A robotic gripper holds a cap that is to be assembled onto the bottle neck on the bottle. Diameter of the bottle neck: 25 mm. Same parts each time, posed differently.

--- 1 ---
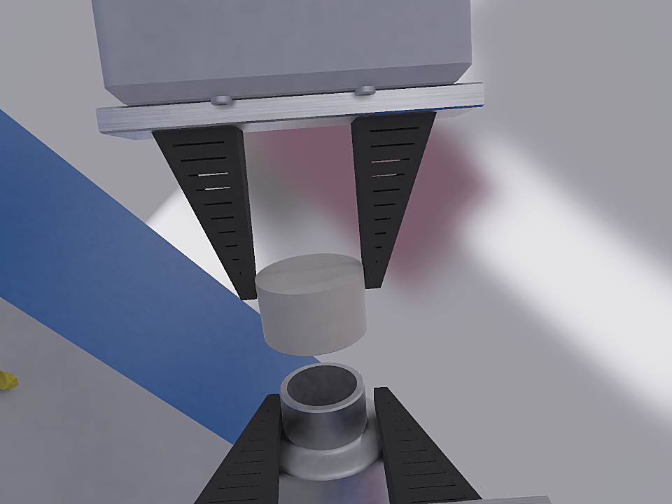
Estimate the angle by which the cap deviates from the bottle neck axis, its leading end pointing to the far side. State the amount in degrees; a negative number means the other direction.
0
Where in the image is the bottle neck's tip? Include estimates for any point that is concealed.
[322, 384]
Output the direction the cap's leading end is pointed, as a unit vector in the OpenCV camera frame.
[0.10, 0.94, 0.32]

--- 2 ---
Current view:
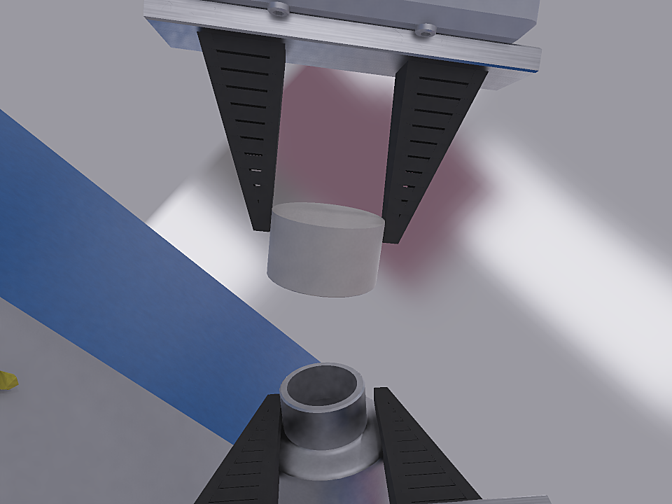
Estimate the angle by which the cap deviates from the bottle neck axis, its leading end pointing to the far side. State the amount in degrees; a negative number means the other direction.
-1
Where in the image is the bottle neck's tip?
[322, 384]
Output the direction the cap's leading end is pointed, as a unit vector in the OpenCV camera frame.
[-0.12, 0.95, 0.27]

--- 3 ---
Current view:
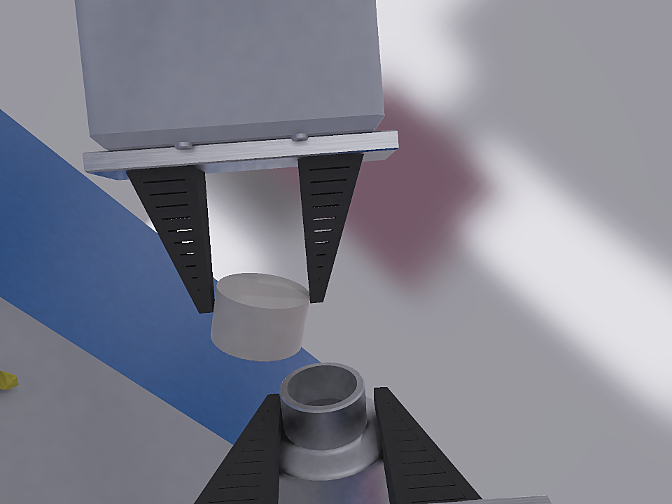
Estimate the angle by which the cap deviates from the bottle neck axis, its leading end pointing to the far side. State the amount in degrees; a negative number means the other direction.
0
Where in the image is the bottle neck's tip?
[322, 384]
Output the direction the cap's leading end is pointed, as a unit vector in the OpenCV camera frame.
[-0.18, 0.95, 0.27]

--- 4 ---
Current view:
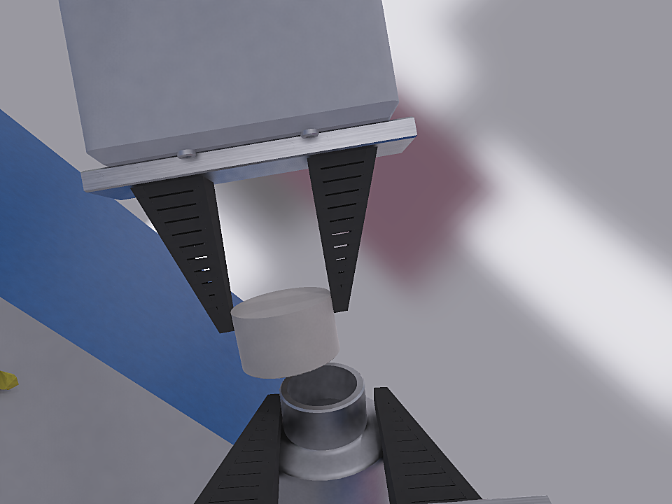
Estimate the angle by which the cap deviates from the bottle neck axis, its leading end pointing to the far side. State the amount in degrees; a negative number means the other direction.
-9
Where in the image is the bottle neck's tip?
[322, 384]
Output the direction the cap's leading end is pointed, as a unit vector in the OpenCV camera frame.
[0.16, 0.97, 0.17]

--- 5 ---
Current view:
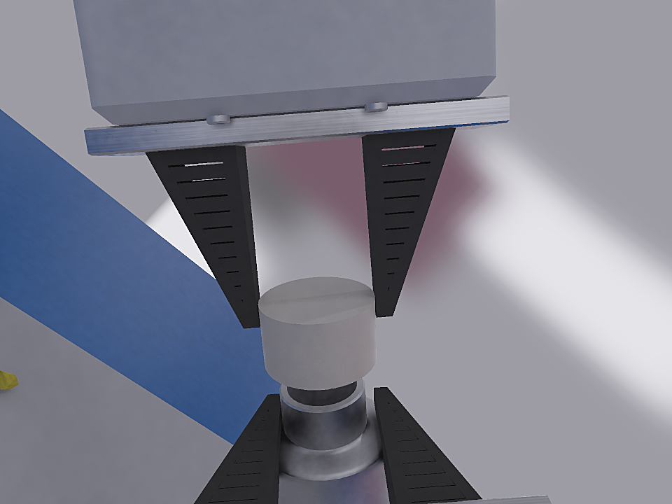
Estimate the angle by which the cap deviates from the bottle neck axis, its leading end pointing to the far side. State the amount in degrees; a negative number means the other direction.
0
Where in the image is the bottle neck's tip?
[322, 384]
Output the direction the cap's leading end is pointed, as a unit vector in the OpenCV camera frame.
[0.05, 0.95, 0.31]

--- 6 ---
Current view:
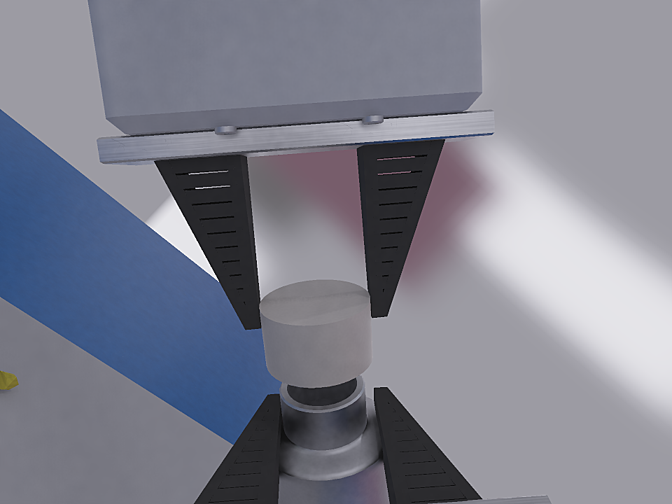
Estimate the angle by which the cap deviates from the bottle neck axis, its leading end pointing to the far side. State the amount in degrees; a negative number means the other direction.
0
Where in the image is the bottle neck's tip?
[322, 384]
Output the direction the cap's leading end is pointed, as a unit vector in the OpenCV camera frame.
[0.06, 0.95, 0.31]

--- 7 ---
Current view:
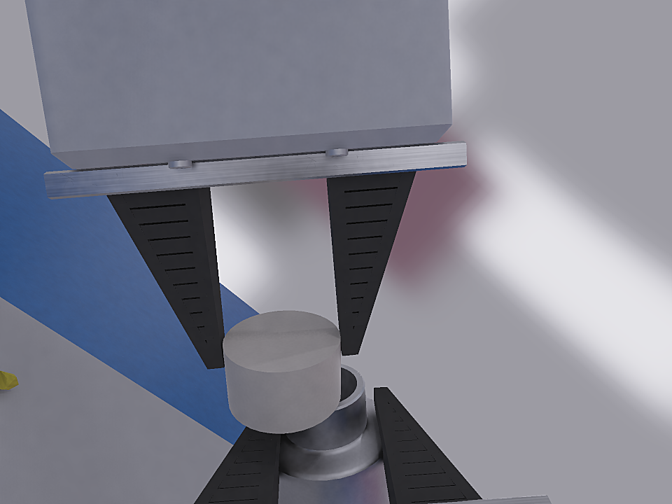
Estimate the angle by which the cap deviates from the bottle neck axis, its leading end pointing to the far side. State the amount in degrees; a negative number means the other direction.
3
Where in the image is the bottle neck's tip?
[322, 384]
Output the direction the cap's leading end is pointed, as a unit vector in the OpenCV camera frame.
[0.00, 0.93, 0.36]

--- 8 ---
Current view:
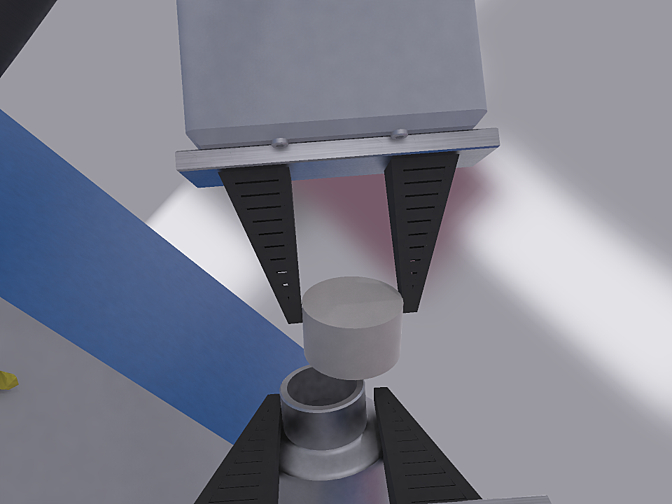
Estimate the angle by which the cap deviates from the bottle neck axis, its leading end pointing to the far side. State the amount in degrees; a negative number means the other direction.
7
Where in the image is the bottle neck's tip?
[322, 384]
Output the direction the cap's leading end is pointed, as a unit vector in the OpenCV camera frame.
[0.01, 0.91, 0.42]
